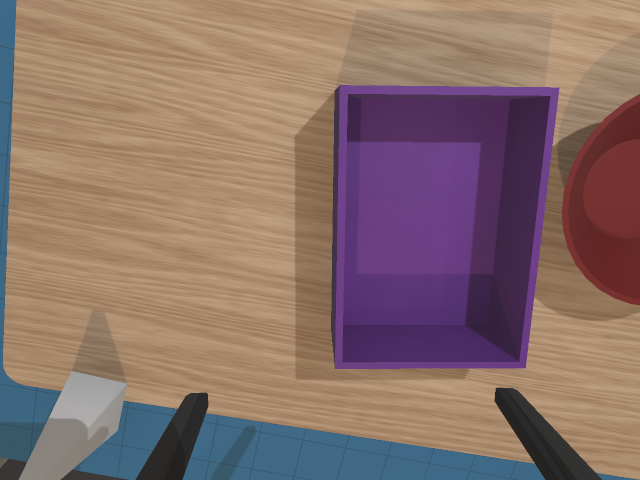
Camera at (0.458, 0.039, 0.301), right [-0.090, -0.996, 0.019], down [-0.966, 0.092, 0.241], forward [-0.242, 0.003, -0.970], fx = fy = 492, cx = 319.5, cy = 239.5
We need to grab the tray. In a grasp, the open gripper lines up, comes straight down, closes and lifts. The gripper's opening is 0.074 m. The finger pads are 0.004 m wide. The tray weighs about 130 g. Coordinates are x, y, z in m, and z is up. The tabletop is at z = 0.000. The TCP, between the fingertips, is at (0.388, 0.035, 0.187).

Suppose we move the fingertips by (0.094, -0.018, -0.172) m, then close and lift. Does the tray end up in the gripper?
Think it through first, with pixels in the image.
Open fingertips: (278, 70) and (412, 69)
Their height above the table: 0.015 m
Way in: clear.
Between the pads: nothing. They close 0.008 m to the side of it.
Answer: No
